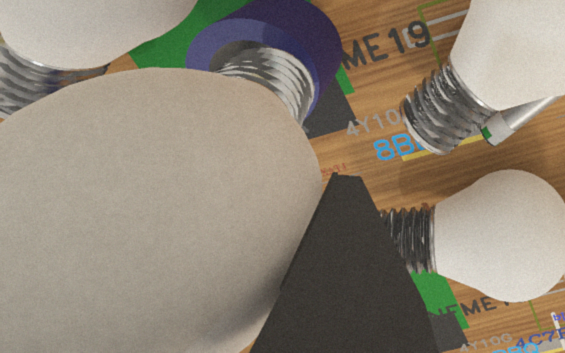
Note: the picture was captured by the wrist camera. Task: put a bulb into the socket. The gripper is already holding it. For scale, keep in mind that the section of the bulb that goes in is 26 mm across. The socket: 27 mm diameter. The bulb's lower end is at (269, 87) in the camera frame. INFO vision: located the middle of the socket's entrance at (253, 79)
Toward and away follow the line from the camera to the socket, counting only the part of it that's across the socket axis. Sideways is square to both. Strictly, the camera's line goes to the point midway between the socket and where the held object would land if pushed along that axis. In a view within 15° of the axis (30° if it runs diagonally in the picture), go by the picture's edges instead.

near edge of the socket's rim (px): (279, 52)
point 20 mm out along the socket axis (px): (219, 112)
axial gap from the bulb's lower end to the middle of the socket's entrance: 11 mm
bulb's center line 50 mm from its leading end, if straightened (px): (148, 217)
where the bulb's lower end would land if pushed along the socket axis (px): (284, 70)
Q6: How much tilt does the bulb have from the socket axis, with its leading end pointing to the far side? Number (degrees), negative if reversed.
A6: 9
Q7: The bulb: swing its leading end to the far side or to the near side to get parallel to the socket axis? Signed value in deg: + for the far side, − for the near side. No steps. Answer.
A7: -9
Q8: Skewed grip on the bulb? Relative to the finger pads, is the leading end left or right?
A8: left
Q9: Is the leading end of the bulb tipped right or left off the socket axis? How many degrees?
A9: left, 1 degree
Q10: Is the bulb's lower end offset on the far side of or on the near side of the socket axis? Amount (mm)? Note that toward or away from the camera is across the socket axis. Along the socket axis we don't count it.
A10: near side, 9 mm
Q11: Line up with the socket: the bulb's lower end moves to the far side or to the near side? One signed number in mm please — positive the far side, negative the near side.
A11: 9
